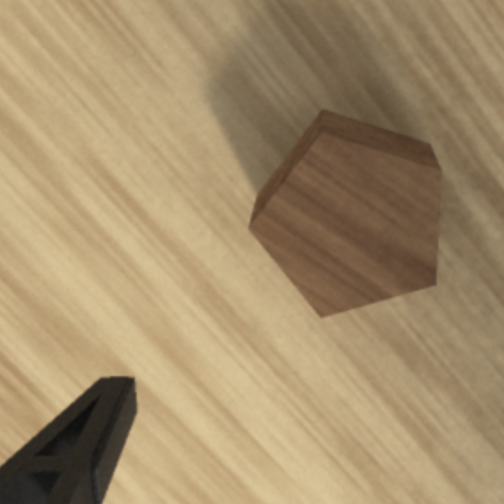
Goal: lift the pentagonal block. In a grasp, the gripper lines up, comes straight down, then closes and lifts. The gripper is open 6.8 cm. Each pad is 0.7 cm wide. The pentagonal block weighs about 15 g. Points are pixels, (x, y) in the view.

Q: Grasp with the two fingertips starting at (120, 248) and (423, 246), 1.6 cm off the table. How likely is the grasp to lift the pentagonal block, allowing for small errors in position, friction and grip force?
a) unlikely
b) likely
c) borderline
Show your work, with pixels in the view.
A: Way in: a finger hits the pentagonal block at (428, 238).
Answer: a
